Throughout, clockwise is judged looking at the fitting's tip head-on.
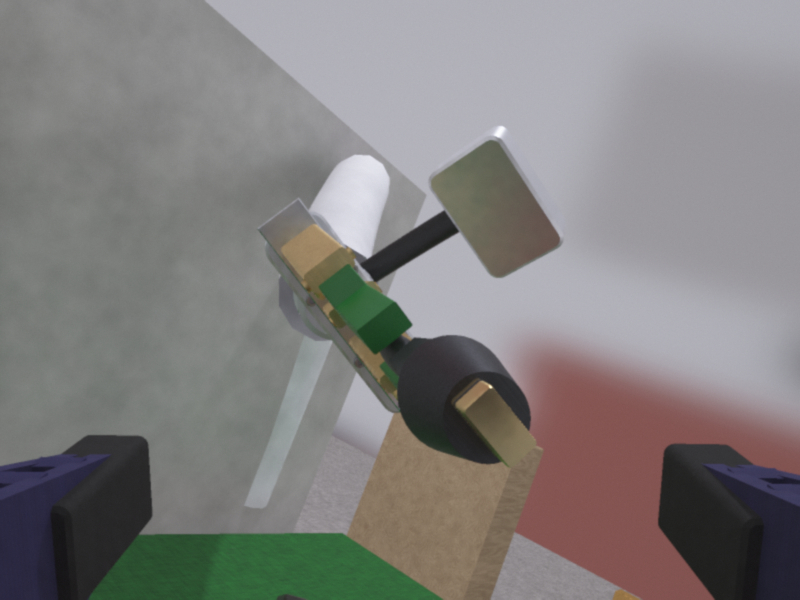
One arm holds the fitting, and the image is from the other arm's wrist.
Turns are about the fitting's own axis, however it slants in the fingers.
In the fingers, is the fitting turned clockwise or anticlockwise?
anticlockwise
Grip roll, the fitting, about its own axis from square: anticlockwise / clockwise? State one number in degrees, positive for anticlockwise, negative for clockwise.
3
